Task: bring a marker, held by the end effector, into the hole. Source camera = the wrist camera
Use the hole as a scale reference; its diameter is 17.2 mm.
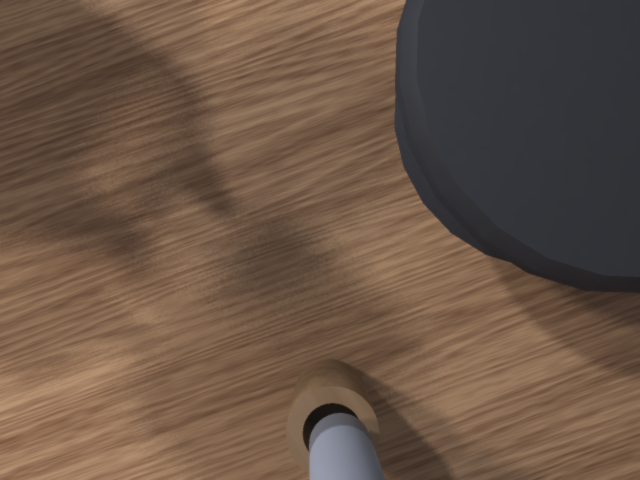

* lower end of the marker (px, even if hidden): (339,442)
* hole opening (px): (332,433)
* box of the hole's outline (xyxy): [302, 403, 362, 463]
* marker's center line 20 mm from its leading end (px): (345,471)
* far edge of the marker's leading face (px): (342,470)
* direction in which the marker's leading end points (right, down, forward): [-0.03, 0.03, 1.00]
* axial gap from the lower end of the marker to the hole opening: 9.9 mm
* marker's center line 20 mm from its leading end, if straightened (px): (342,471)
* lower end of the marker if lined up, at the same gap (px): (333,444)
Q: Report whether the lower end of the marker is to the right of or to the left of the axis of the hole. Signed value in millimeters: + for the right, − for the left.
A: 1.8
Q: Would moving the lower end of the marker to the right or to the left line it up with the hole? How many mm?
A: left, 1.8 mm
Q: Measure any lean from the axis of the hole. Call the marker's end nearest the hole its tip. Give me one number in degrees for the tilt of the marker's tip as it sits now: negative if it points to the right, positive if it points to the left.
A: +2°
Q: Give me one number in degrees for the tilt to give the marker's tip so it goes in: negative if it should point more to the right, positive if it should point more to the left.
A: -2°
